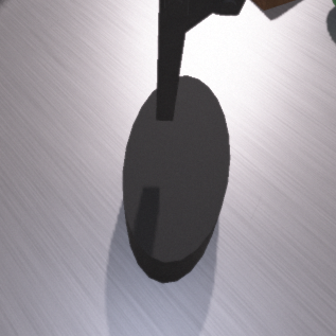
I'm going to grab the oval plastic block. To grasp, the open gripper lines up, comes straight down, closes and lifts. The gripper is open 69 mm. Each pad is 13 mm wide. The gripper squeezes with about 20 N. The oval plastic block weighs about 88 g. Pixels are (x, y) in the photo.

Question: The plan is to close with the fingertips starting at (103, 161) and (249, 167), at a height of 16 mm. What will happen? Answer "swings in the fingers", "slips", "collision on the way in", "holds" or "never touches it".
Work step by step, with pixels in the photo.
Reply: Way in: clear.
The fingers overlap it by 9 mm from their tips.
Width at the pads: 47 mm
Once gripped, the pads press on it head-on.
Weight: about 88 g
Center of mass: (176, 168), 1 mm horizontally from the middle of where it's gripped
The pads can hold that.
Answer: holds
